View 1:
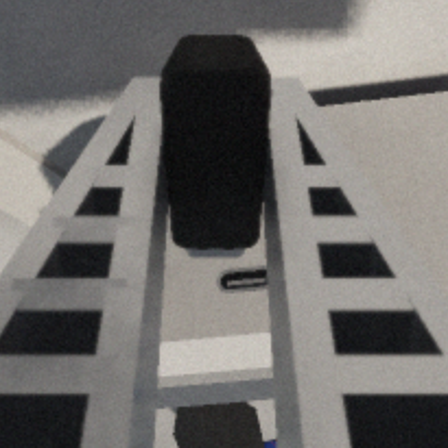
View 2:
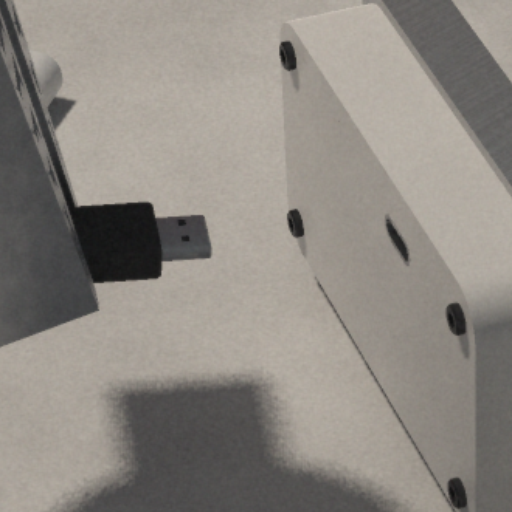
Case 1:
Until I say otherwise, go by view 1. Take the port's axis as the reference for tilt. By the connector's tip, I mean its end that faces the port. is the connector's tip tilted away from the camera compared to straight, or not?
yes
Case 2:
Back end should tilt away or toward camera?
away
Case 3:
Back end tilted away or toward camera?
toward
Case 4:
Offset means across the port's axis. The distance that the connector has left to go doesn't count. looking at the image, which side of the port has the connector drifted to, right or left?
left
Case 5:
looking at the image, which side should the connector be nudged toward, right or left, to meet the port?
right
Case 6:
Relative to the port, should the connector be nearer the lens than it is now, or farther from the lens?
Farther
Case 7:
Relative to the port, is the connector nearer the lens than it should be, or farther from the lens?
Nearer
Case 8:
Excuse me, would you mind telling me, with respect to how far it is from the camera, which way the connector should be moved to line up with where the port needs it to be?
Farther from the camera
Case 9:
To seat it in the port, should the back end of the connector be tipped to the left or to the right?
left
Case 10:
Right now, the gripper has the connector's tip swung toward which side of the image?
Left
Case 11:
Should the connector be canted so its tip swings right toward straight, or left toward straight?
Right
